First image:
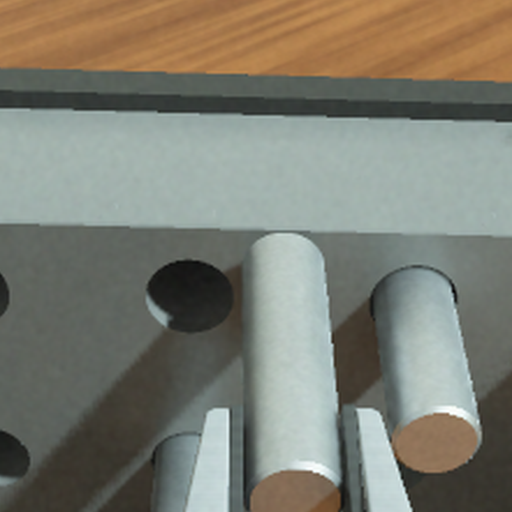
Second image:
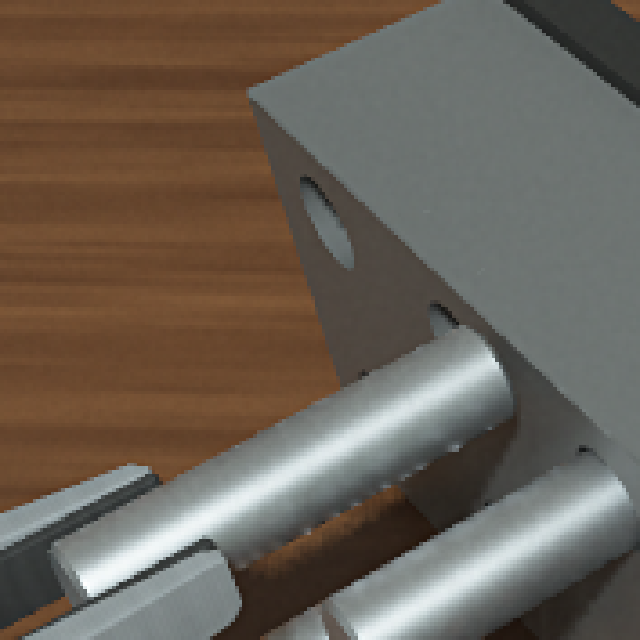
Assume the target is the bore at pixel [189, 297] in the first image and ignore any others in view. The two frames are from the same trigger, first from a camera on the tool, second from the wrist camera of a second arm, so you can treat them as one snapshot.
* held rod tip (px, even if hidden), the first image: (282, 265)
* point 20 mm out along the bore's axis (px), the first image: (184, 386)
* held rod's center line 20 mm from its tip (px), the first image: (287, 355)
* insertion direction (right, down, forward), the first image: [0.00, -0.69, 0.73]
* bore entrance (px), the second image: (458, 351)
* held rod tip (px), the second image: (490, 369)
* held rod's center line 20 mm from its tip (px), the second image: (319, 463)
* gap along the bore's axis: 0.0017 m
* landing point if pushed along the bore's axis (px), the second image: (504, 361)
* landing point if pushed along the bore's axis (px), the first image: (282, 258)
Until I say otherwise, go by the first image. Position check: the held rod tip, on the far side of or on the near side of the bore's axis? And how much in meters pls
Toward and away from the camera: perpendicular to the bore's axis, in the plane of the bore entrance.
near side, 0.0066 m
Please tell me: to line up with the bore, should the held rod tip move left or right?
left
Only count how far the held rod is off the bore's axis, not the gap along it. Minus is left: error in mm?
12.8 mm
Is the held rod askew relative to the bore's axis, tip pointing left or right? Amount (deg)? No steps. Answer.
left, 1°
